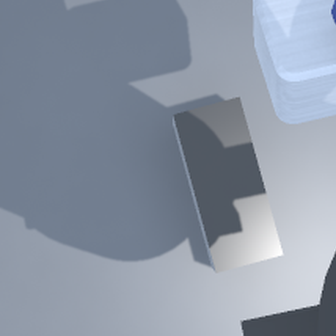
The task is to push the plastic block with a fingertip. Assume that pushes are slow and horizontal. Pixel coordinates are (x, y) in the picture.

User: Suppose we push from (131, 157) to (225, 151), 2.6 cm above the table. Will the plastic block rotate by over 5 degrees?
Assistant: Yes

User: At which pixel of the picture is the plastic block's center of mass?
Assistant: (225, 185)

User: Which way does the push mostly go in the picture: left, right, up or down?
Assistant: right
